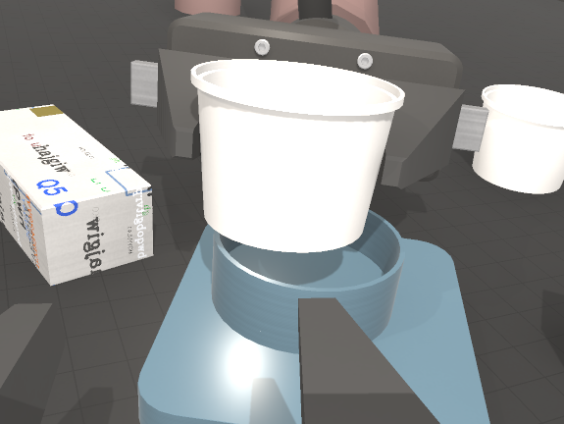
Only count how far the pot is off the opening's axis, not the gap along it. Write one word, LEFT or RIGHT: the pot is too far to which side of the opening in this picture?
LEFT
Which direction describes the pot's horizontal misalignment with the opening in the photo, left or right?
Left
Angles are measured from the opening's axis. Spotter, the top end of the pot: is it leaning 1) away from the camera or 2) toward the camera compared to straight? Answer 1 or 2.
1
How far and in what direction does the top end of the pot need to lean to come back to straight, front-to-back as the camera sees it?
6° toward the camera
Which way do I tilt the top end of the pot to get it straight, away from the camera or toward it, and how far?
Toward the camera, 6 degrees
